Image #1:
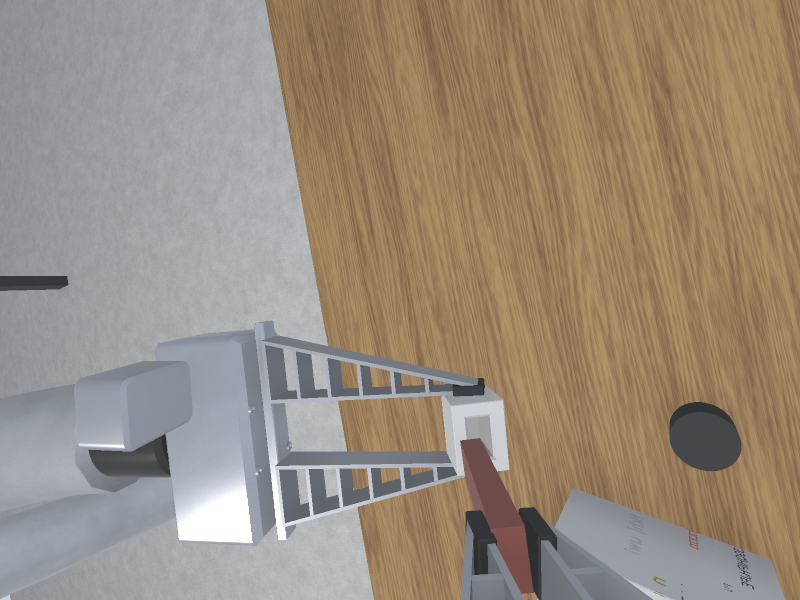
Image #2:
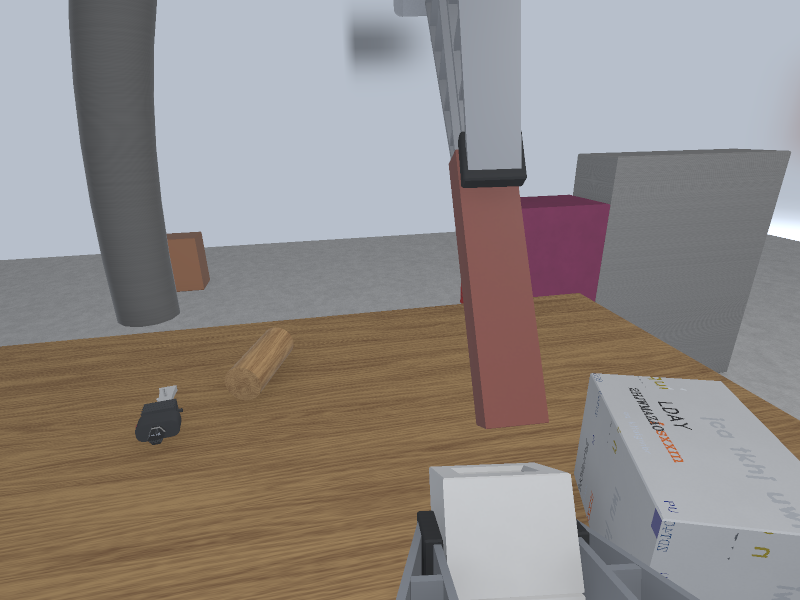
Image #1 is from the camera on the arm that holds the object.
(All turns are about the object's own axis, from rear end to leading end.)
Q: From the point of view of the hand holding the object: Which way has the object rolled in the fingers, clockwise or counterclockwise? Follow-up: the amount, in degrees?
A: 6° counterclockwise
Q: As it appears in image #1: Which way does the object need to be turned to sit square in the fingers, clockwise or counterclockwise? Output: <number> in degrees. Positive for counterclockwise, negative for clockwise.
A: -6
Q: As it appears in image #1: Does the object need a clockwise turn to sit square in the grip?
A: yes
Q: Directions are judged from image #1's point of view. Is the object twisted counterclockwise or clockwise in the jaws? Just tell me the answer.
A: counterclockwise
